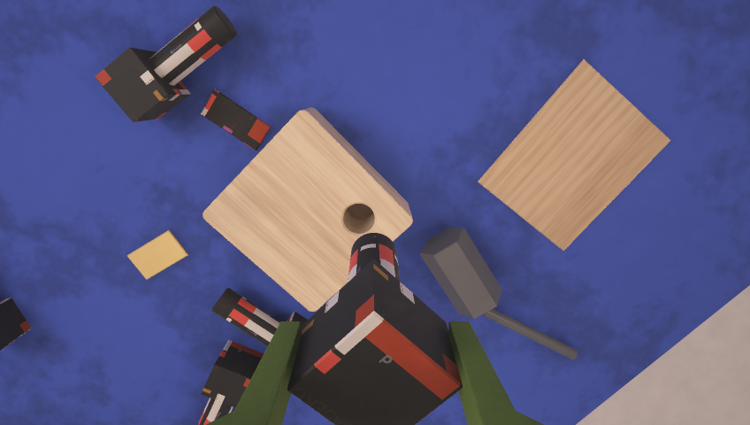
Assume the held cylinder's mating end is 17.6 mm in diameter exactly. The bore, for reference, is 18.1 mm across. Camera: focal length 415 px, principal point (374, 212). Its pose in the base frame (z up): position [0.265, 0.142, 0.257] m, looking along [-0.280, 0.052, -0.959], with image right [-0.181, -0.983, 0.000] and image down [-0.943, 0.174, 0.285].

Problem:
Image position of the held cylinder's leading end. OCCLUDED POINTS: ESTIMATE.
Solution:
(373, 252)
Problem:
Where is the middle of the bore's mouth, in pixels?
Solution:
(358, 219)
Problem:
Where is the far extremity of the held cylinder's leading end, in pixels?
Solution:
(372, 271)
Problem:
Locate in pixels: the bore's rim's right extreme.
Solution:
(374, 220)
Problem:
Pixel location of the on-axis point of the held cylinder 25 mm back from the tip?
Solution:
(374, 284)
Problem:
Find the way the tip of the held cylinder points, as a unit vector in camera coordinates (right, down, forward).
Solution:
[-0.01, -0.33, 0.94]
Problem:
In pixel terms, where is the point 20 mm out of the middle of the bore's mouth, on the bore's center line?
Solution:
(357, 230)
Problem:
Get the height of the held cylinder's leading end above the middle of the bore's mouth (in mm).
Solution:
75 mm
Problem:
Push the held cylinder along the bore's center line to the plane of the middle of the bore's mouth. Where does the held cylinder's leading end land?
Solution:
(374, 202)
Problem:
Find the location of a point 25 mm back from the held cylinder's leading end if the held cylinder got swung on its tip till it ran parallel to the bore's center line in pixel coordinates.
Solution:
(373, 281)
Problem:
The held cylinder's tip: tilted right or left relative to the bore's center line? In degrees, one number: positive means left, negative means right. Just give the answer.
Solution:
1
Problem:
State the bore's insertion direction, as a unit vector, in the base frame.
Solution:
[0.00, 0.00, -1.00]
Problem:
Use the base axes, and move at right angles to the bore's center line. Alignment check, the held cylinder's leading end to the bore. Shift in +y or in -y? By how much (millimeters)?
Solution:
+y, 10 mm
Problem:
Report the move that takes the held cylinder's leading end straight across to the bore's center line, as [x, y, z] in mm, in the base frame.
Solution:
[-8.3, 10.4, 0.0]
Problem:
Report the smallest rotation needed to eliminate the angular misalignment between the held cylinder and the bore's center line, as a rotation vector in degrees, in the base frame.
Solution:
[0, 3, 0]
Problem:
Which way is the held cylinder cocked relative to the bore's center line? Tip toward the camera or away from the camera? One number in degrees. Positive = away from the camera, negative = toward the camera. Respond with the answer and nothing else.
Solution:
-3
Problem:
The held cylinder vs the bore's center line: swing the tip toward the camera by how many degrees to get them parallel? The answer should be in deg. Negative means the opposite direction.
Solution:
-3
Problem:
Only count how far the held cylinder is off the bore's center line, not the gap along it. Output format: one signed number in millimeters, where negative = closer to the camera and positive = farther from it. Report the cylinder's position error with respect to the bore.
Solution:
-11
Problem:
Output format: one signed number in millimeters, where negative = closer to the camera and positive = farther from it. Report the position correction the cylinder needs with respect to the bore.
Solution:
11
